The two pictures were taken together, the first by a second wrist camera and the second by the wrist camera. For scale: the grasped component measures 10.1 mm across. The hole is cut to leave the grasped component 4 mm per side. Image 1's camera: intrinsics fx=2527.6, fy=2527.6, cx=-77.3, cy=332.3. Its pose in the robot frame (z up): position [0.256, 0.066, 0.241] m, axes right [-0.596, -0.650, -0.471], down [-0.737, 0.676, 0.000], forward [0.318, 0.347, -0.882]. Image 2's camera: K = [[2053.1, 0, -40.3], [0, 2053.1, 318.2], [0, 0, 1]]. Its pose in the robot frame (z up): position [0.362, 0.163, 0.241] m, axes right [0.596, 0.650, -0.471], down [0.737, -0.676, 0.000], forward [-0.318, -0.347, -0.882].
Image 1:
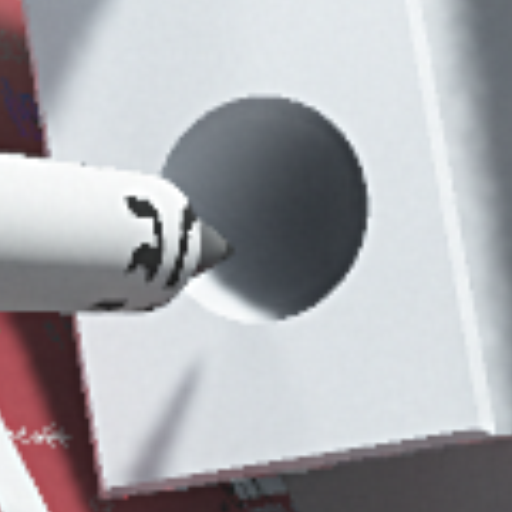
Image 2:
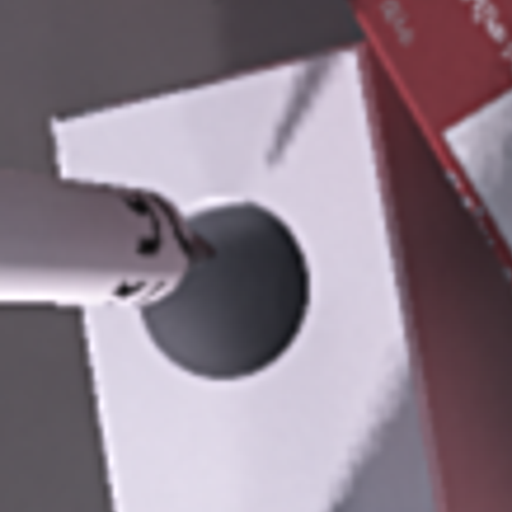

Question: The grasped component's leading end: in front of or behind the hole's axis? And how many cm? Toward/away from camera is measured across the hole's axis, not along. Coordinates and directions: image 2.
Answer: In front, 0.05 cm
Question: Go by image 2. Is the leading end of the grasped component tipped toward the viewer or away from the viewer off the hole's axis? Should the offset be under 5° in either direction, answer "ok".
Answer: ok
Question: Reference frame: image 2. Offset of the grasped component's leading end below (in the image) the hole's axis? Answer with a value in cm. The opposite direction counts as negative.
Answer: -0.35
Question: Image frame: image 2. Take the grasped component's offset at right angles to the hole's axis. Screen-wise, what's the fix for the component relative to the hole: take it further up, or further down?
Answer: Take it further down on the screen.
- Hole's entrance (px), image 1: (259, 209)
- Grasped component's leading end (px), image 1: (228, 250)
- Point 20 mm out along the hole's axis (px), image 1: (161, 197)
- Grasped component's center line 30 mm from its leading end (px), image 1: (64, 238)
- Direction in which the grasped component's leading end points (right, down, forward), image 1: [0.48, 0.00, 0.88]
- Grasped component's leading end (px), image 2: (211, 251)
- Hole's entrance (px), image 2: (221, 288)
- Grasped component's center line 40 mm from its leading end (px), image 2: (28, 237)
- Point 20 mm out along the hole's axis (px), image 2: (141, 285)
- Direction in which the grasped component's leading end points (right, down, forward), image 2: [0.47, 0.00, 0.88]
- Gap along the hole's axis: 0.47 cm
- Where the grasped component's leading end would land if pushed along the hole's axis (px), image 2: (228, 253)
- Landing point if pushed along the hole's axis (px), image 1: (250, 252)
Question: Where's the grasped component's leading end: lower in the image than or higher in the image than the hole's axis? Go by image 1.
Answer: Lower
